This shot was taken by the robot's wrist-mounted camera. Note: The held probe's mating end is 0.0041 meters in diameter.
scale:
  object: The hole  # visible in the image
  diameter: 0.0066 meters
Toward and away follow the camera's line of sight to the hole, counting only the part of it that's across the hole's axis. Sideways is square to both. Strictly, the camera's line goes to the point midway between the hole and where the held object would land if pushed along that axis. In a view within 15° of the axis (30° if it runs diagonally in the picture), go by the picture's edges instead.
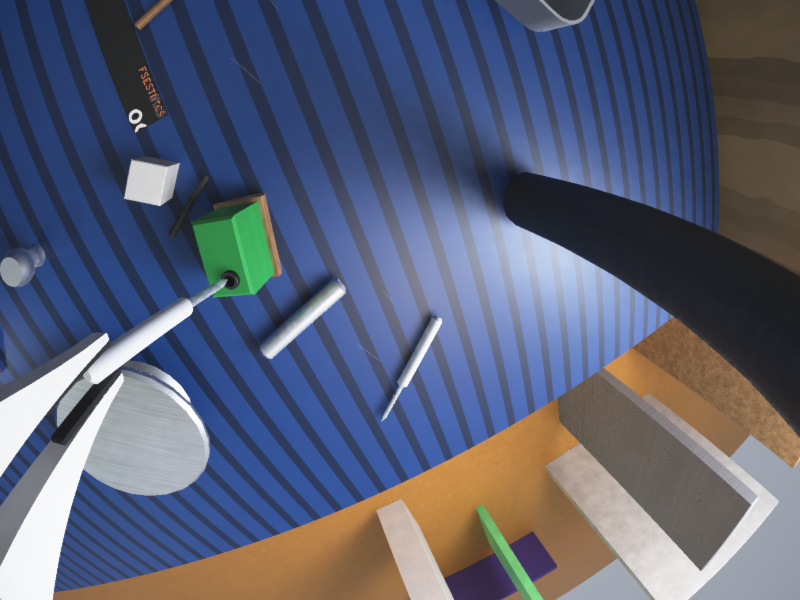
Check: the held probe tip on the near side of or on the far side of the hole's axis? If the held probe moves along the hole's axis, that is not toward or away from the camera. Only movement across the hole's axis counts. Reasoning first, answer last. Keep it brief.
Tip at [226, 279], hole at [229, 281]
Gap along the axis ≈ 7.3 mm
Pushed straight in, it lands at [233, 274]
Its miss has a component of 7.8 px to the near side
Scale that way ≈ 1.53 px/mm
Offset = 7.8 / 1.53 = 5.1 mm
Answer: Near side

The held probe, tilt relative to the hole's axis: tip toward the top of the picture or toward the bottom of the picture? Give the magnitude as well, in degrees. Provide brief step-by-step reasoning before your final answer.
Tip at [226, 279]
50 mm back along its center line: [170, 316]
If it were straight, that would be at [172, 330]
The difference has a component of 11.8 px toward the top of the picture
At about 2.48 px/mm, that's 11.8 / 2.48 = 4.8 mm
Its back end leans asin(4.8 / 50) = 6° that way, so its tip points toward the bottom of the picture
Answer: Down, 6 deg

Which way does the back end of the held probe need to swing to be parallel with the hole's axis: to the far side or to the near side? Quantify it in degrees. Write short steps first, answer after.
Tip at [226, 279]
50 mm back along its center line: [170, 316]
If it were straight, that would be at [172, 330]
The difference has a component of 6.5 px to the near side
At about 1.65 px/mm, that's 6.5 / 1.65 = 3.9 mm
Its back end leans asin(3.9 / 50) = 4° that way, so its tip points to the far side
Answer: Far side, 4 deg

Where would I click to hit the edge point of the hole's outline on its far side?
[225, 284]
